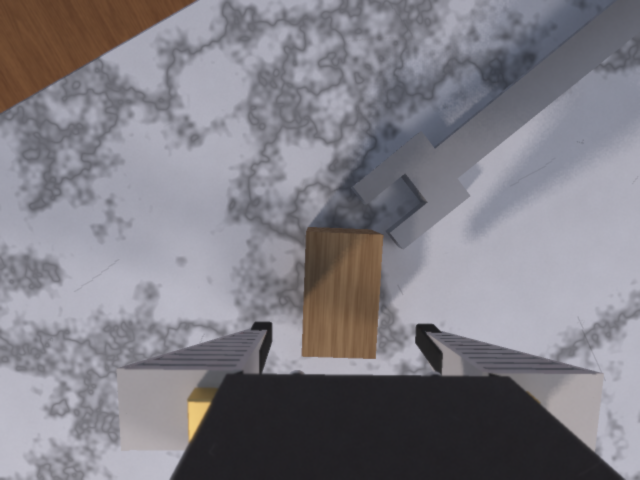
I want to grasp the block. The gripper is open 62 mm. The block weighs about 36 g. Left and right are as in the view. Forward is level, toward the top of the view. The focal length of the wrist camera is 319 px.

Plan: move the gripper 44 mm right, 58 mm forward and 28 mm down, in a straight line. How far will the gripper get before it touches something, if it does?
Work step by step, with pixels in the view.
Path of the gripper's tip: (344, 332) to (427, 200)
Height above the table: 36 mm to 8 mm
After 24 mm, a finger hits the block at (303, 297).
Answer: About 24 mm
